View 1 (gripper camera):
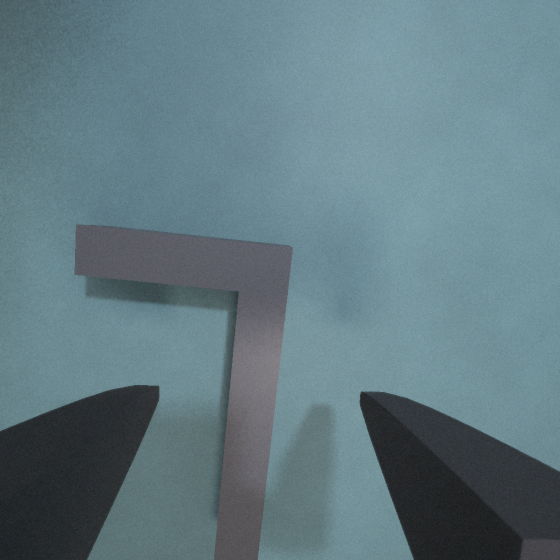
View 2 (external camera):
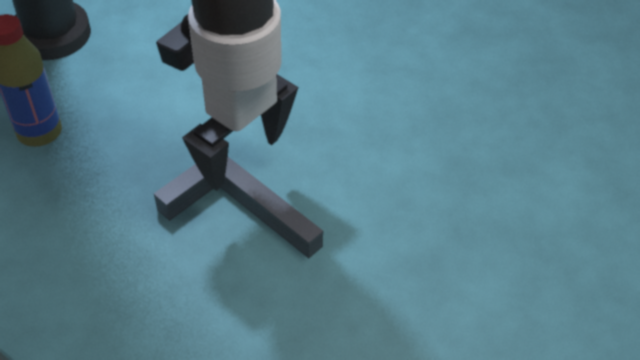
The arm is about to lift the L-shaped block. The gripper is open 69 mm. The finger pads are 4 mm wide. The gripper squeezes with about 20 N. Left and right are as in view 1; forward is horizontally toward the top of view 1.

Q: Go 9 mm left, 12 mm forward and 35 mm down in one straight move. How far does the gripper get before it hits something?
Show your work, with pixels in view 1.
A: Path of the gripper's tip: [261, 394] to [240, 331]
Height above the table: 48 mm to 13 mm
Nothing is in the way.
Answer: All the way
